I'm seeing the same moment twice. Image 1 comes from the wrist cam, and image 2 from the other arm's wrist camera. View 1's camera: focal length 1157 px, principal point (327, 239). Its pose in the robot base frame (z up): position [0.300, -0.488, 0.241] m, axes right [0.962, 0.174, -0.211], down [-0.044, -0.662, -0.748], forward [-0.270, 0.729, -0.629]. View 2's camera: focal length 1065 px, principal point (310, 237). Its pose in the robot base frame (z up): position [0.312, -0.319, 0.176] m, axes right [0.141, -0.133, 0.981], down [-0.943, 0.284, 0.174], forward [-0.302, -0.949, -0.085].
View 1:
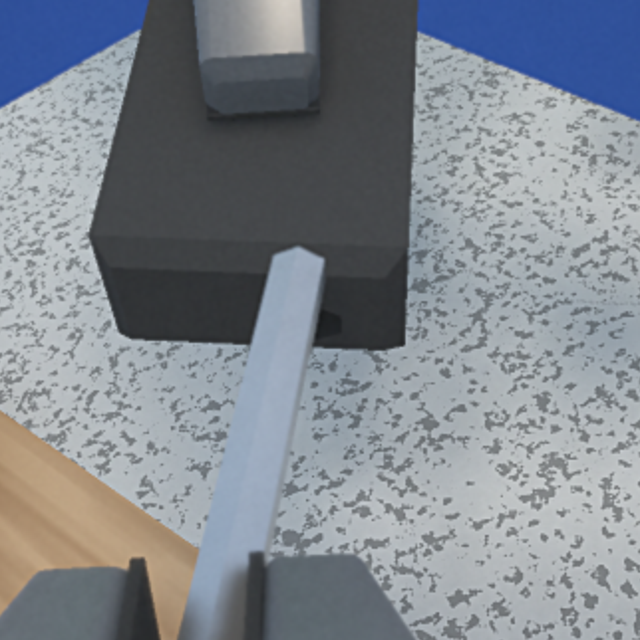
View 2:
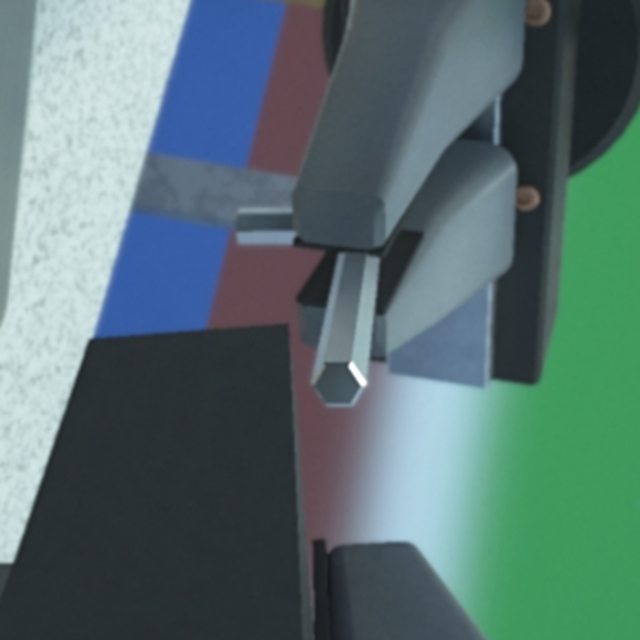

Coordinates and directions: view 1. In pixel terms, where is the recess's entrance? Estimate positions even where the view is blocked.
(316, 323)
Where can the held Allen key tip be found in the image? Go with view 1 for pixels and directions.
(300, 265)
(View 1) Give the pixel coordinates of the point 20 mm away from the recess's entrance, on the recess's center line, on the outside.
(298, 500)
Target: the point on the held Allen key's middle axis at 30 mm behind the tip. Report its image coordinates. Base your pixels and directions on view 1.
(235, 552)
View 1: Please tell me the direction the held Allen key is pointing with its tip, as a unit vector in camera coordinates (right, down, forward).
[0.14, -0.69, 0.71]
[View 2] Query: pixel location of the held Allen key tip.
(338, 385)
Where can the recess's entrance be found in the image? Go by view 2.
(181, 411)
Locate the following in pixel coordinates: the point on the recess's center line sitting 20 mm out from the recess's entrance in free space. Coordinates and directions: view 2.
(194, 316)
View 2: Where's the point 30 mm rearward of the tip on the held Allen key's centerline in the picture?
(355, 276)
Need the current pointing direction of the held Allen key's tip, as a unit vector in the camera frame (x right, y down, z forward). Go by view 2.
[-0.10, 0.31, -0.94]
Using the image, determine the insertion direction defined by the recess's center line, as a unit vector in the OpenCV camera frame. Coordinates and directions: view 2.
[0.04, 0.37, -0.93]
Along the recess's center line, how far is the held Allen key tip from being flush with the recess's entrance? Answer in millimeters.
3.6 mm
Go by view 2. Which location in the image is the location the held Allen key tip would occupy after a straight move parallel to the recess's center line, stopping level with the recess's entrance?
(340, 404)
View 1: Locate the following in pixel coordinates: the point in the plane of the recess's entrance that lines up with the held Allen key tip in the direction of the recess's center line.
(303, 235)
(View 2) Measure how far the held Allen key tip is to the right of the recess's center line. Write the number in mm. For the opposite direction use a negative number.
14.7
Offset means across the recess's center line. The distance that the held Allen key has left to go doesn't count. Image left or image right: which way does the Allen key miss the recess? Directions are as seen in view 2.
Image right
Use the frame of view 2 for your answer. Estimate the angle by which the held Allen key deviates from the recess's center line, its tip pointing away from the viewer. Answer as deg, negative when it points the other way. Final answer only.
-3
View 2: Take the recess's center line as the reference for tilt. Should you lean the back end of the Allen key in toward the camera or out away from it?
toward
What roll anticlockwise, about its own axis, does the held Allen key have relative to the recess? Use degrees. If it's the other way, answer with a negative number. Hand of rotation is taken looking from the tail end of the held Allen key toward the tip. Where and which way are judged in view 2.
1
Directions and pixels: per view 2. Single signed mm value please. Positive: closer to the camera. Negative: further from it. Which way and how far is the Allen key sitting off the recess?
0.8
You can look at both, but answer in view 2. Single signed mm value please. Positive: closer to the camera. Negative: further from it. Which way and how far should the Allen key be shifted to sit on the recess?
-0.8
